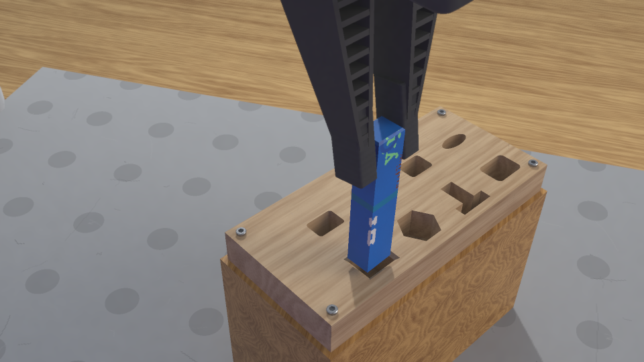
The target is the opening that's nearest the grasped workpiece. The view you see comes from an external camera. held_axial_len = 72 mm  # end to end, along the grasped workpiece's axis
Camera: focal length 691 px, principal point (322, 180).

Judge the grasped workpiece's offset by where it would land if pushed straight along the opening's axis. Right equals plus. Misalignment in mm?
-1.4 mm

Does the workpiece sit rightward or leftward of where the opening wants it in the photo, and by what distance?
Leftward, 1.4 mm

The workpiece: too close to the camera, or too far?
Too close
